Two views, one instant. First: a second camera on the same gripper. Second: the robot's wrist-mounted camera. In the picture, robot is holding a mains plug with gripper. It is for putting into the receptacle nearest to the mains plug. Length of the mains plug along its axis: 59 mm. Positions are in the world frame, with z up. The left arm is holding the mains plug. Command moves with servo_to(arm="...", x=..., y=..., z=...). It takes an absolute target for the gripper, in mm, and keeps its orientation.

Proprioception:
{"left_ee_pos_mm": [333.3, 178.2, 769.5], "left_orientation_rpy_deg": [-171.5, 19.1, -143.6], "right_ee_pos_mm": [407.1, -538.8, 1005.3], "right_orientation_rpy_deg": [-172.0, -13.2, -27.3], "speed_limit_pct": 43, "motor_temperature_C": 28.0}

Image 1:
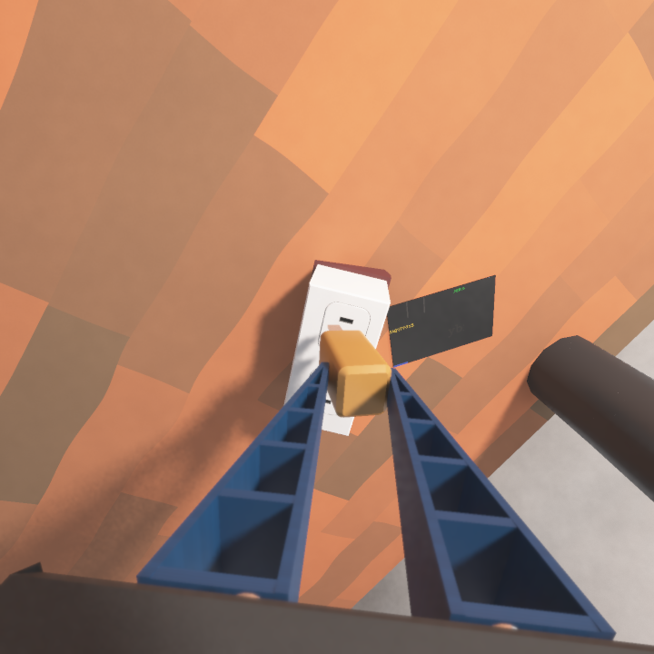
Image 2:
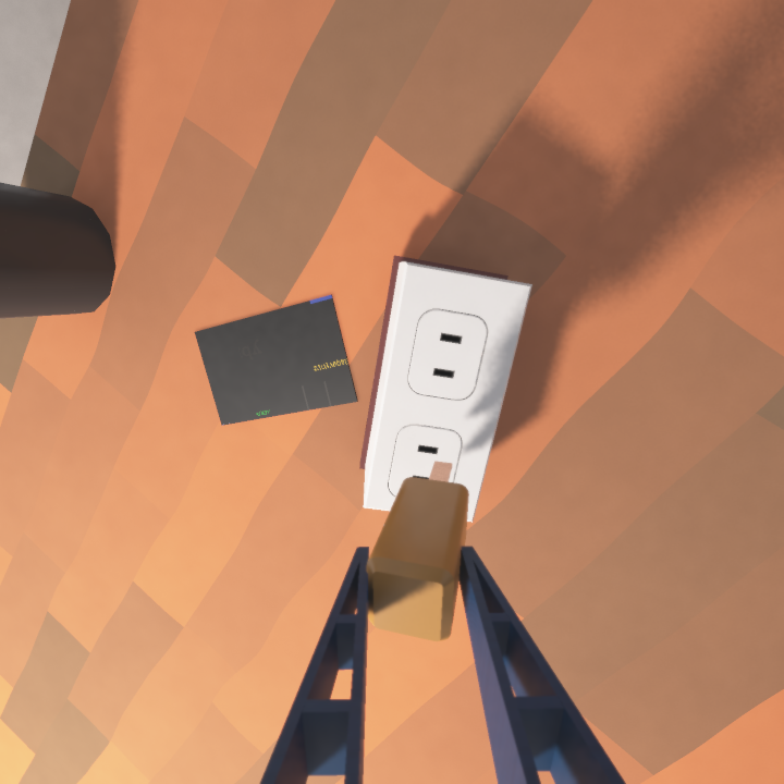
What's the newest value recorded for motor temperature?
28.0 C
